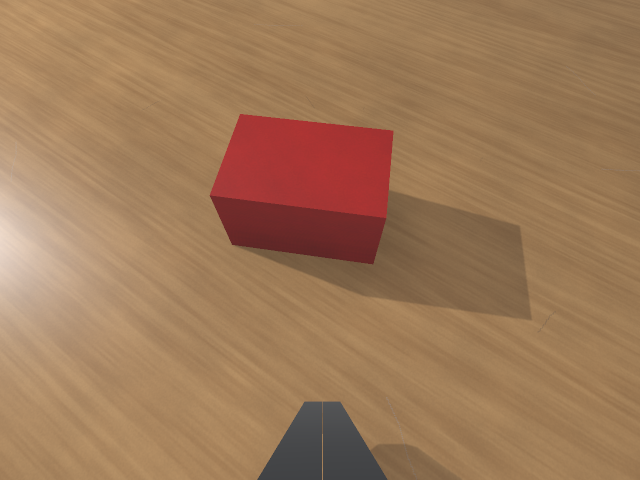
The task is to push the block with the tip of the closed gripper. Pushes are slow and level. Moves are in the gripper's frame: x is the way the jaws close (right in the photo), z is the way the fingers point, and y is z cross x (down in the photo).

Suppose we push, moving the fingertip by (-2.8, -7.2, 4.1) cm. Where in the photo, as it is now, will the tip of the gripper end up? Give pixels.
(262, 214)

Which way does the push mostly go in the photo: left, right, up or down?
up

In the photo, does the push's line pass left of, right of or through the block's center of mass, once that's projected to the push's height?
Left of it

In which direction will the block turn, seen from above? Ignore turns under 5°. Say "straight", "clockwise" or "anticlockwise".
clockwise

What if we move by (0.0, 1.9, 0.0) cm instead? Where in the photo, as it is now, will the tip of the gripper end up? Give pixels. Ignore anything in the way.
(322, 466)

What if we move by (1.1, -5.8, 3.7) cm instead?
(346, 245)

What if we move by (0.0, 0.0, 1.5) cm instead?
(322, 393)

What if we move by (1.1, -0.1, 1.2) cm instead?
(352, 393)
